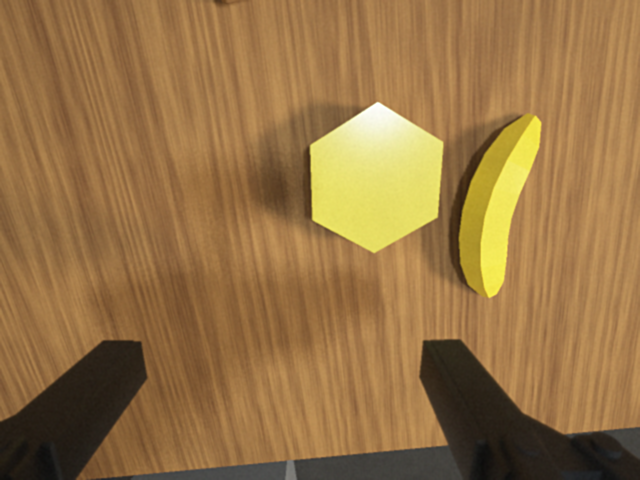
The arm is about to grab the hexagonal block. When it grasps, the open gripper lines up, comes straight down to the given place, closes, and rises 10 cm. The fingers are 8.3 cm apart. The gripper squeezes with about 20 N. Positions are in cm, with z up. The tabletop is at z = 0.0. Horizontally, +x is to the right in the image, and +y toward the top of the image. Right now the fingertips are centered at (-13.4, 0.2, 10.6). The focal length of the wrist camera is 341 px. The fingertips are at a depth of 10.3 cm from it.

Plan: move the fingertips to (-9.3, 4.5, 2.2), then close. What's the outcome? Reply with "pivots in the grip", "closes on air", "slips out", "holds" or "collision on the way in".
holds
